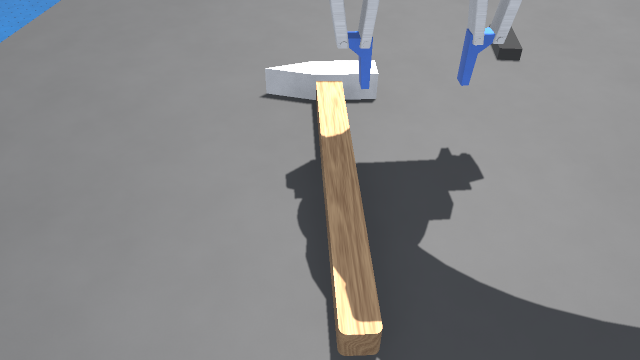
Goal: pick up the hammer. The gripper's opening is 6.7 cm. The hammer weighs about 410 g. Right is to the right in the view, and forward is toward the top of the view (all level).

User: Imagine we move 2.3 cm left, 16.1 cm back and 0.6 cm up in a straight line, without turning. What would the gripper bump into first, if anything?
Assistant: Nothing
